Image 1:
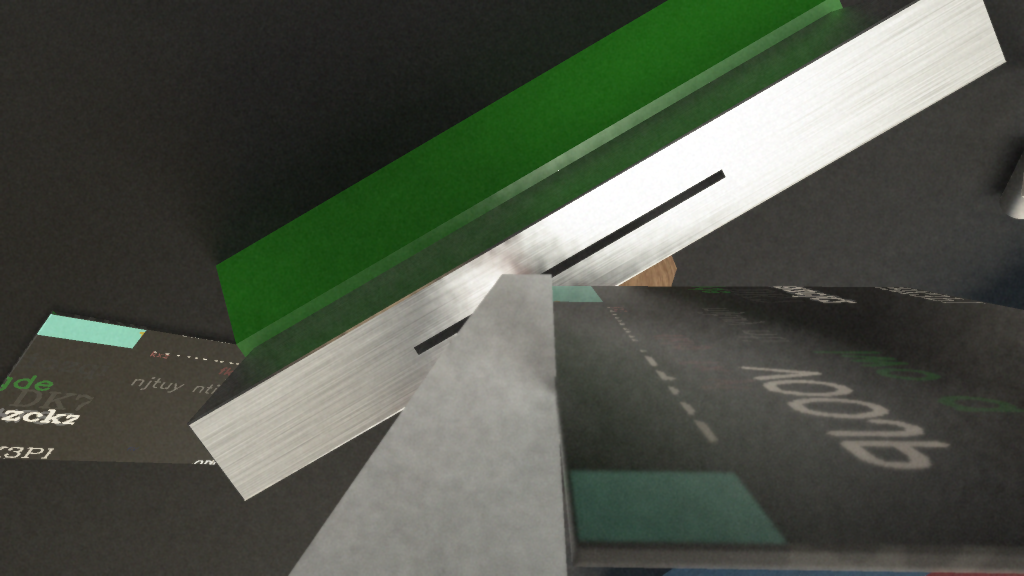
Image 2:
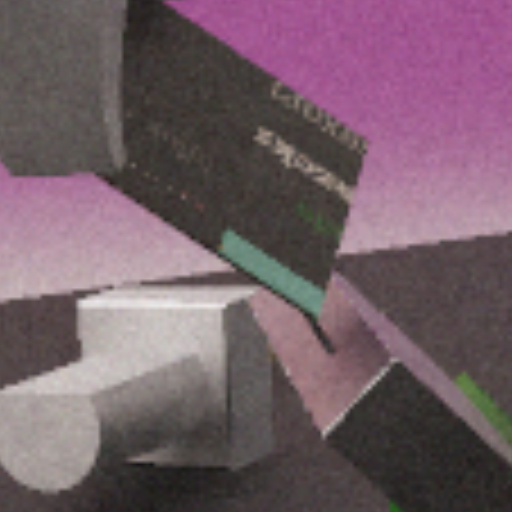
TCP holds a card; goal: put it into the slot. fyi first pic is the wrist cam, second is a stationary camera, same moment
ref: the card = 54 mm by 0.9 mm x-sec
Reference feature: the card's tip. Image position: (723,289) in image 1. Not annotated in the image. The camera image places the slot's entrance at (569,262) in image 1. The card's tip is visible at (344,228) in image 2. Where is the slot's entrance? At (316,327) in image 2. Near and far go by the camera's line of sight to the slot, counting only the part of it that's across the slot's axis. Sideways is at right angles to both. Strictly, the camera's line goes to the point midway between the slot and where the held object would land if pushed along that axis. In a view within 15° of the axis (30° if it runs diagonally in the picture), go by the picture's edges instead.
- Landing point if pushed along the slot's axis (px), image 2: (364,248)
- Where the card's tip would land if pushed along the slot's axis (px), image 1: (711,282)
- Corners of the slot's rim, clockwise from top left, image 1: (418,344), (716,171), (721,180), (423,352)
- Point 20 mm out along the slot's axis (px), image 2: (227,244)
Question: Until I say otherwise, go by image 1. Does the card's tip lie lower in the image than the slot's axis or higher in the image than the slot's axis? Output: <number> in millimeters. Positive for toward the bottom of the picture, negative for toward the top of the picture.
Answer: 3.6
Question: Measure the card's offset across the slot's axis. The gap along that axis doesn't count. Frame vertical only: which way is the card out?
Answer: Toward the bottom
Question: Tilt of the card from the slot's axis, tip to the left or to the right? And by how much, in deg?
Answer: Right, 7°
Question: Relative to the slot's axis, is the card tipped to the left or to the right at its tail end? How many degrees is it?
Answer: Left, 7°
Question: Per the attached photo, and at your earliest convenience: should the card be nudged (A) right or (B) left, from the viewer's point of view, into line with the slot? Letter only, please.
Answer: B
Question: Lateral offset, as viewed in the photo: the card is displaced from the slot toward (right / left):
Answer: Right
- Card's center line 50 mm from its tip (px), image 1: (882,352)
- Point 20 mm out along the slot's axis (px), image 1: (595,290)
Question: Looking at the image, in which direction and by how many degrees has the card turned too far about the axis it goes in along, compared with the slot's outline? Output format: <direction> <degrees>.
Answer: clockwise 30
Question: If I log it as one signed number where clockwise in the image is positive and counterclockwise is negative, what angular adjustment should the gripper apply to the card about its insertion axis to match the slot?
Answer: -30°
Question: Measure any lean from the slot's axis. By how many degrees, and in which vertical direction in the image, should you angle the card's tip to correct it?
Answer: 6° up
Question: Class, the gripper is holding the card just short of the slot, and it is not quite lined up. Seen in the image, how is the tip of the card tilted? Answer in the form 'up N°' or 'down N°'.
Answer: down 6°
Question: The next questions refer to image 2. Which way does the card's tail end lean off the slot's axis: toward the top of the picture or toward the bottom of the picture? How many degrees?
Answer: Down, 9°
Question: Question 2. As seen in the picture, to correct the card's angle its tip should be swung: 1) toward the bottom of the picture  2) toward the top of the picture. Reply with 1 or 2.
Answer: 1
